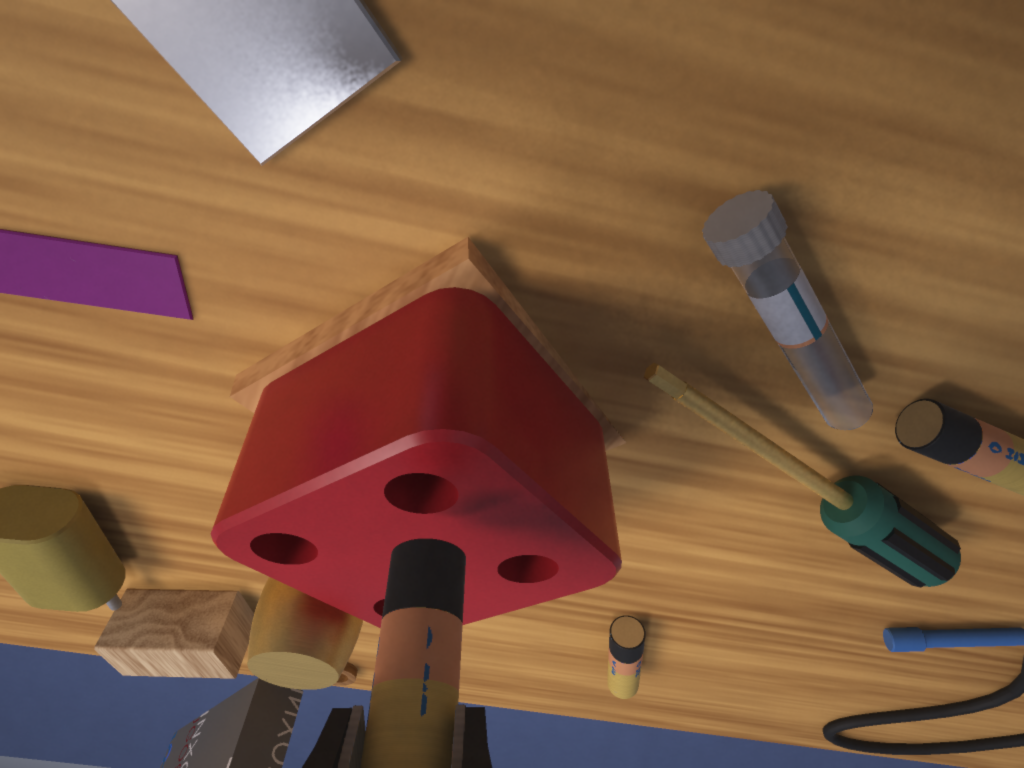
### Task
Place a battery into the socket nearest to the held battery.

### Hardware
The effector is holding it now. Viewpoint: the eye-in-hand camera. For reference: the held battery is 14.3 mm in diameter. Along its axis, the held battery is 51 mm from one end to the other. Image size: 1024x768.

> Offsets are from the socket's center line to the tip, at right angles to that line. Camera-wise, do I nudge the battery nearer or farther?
nearer
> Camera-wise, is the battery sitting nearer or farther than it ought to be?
farther
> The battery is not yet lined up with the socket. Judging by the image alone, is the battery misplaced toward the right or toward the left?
Toward the right
